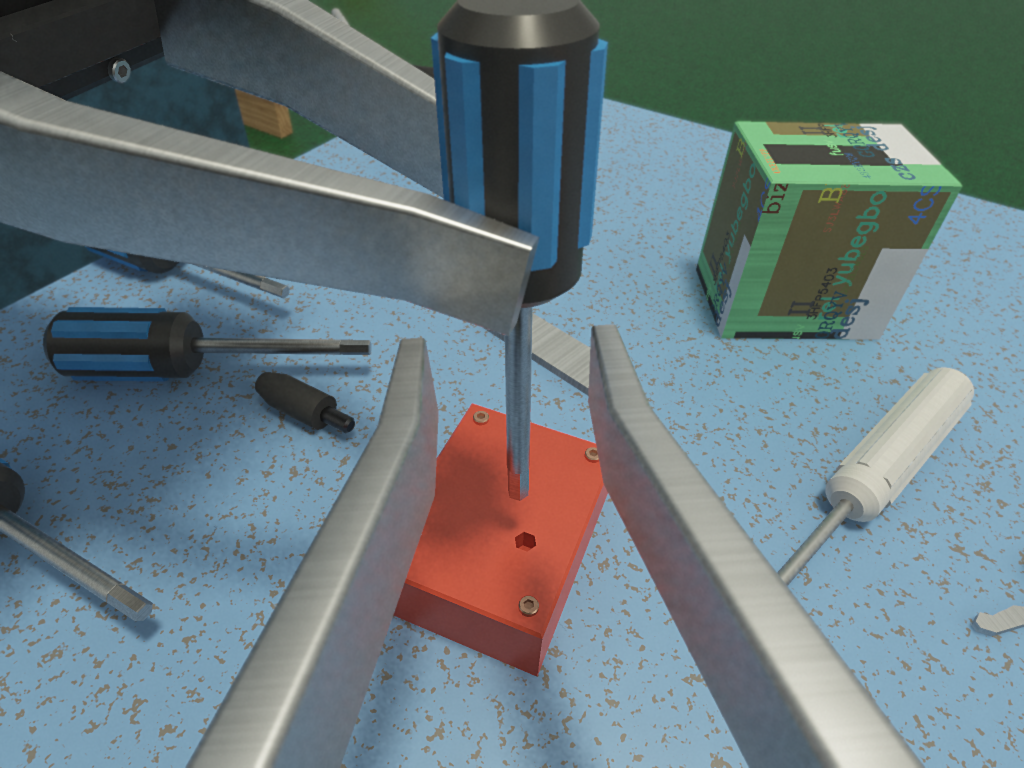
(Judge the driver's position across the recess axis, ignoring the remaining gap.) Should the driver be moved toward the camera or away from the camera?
toward the camera
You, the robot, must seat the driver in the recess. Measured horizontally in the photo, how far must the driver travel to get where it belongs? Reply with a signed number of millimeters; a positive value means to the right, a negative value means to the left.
+2.6 mm
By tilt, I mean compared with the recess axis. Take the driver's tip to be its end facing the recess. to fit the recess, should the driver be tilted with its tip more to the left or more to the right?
left
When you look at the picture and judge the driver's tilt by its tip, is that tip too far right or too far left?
The tip is too far right.
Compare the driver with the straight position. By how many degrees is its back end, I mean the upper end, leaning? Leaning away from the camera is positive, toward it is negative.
+3°
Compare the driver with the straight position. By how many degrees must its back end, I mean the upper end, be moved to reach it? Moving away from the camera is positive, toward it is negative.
-3°
